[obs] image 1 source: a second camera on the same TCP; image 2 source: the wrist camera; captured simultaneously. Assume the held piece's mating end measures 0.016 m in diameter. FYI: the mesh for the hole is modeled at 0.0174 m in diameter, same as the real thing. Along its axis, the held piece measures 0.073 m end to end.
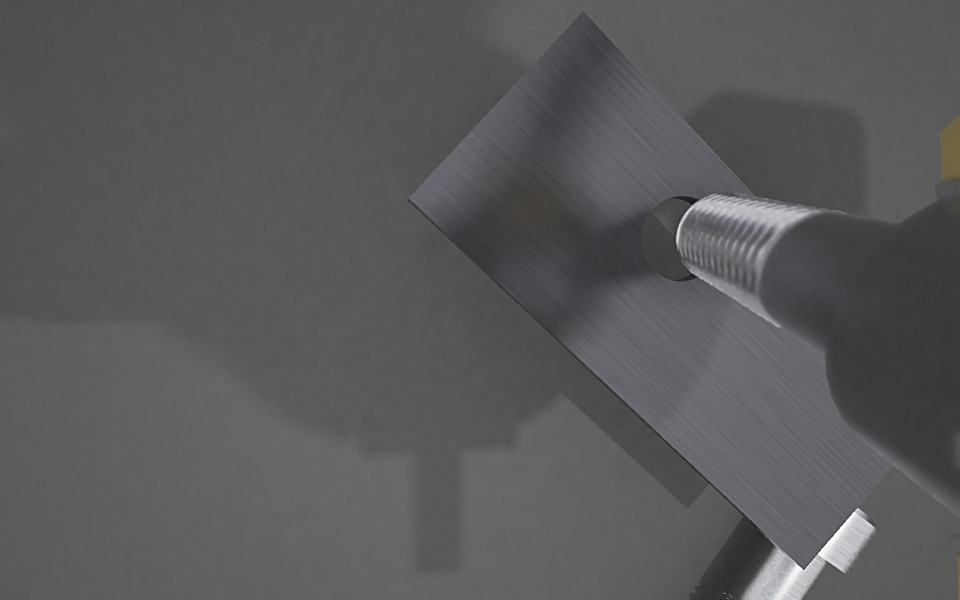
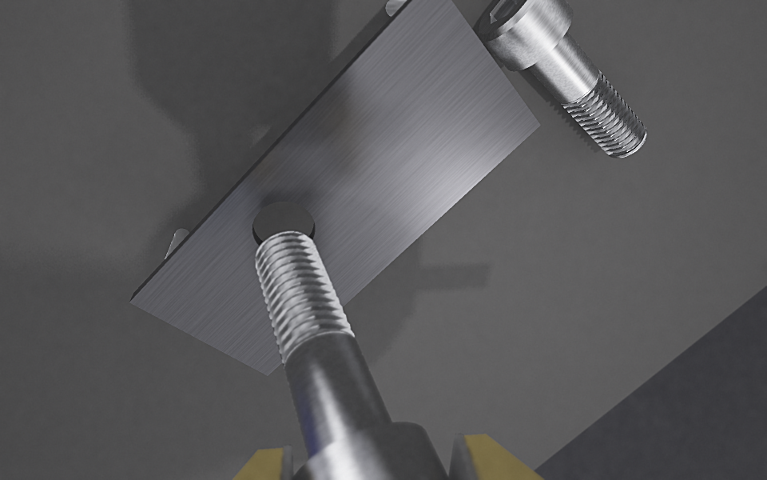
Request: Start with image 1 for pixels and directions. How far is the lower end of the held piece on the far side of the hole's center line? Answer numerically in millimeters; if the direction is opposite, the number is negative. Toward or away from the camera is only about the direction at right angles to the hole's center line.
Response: -0.1

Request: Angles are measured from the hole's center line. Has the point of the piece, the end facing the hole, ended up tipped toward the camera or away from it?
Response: Away from it

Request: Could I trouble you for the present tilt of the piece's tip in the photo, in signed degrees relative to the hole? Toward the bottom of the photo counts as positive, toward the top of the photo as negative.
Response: -10°

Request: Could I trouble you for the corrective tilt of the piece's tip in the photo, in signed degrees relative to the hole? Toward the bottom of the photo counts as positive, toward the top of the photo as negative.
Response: +10°
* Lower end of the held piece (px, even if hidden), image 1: (718, 236)
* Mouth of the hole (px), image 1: (681, 238)
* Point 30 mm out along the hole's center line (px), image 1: (779, 231)
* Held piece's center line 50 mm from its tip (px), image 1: (918, 312)
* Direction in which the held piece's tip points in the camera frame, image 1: [0.03, -0.26, 0.97]
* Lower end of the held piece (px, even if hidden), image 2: (285, 253)
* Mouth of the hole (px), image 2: (284, 229)
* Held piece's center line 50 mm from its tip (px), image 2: (347, 429)
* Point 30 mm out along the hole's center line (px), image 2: (287, 290)
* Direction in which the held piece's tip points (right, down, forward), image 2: [-0.38, -0.60, 0.70]
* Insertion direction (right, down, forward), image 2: [-0.21, -0.48, 0.85]
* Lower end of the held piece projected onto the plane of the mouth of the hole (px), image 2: (284, 229)
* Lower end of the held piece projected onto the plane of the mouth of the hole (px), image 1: (681, 238)

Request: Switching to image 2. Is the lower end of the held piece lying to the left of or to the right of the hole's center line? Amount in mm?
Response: 0.0 mm

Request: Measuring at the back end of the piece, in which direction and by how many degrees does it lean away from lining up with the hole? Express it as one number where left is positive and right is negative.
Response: -11°

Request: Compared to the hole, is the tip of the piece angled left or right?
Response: Left.
